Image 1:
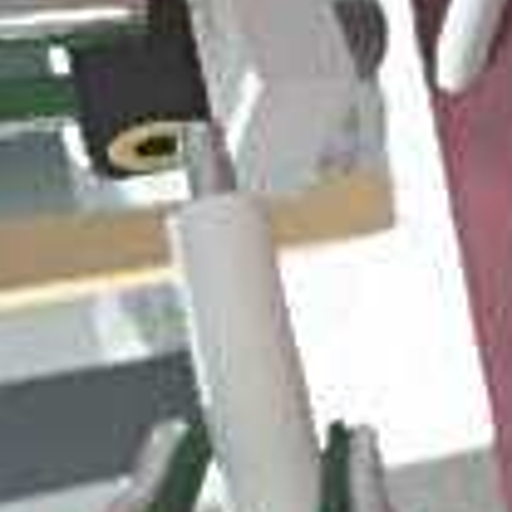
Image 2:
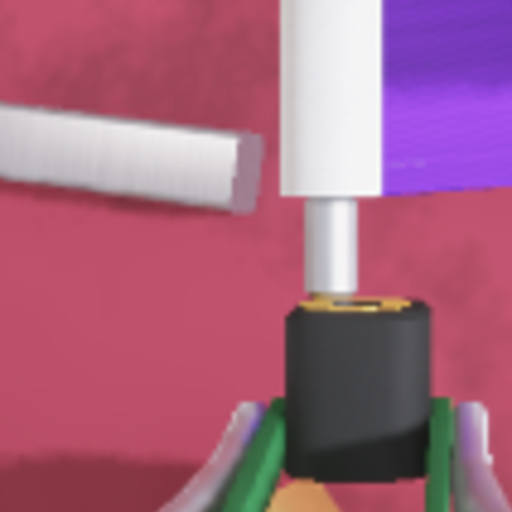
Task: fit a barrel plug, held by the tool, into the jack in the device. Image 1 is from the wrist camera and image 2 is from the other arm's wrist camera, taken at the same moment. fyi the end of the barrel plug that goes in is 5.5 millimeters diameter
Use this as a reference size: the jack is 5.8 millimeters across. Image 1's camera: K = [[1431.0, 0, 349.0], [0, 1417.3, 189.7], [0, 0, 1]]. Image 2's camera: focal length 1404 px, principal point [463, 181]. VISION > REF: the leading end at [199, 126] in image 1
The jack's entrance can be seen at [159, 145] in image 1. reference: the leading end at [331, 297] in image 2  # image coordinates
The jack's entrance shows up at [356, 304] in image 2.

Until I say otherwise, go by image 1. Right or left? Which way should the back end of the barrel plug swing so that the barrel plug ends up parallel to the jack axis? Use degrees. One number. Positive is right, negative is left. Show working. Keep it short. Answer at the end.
Leading end at [199, 126]
30 mm back along its center line: [252, 380]
If it were straight, that would be at [252, 380]
The difference has a component of 0.0 px left
At about 9.84 px/mm, that's 0.0 / 9.84 = 0.0 mm
Its back end leans asin(0.0 / 30) = 0° that way
Final answer: 0
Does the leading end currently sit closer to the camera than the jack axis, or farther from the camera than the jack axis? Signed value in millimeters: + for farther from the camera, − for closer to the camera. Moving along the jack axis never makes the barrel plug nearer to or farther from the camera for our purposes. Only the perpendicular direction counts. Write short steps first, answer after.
Image 1: leading end at [199, 126], jack at [159, 145]
Image 2: leading end at [331, 297], jack at [356, 304]
Let g be the gap along the axis, d the offset away from image 1's camera, and s the offset to the right in image 1
s ≈ 4.8 mm
In image 1 it looks -1.3 mm out along the axis: 0.89 g + 0.45 d - 0.01 s = -1.3
In image 2 it looks -2.6 mm across the axis (right is positive): 0.99 d + 0.1 s = -2.6
Solving: g = 0.2 mm, d = -3.1 mm
Final answer: -3.1
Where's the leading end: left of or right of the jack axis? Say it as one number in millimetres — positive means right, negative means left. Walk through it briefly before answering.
Leading end at [199, 126], jack at [159, 145]
Gap along the axis ≈ 0.2 mm
Pushed straight in, it lands at [198, 125]
Its miss has a component of 43.0 px right
Scale that way ≈ 9.04 px/mm
Offset = 43.0 / 9.04 = 4.8 mm
Final answer: 4.8
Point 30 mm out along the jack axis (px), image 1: [208, 397]
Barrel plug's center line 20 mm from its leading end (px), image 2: [330, 109]
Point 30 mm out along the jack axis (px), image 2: [355, 11]
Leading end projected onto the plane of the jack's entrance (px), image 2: [331, 299]
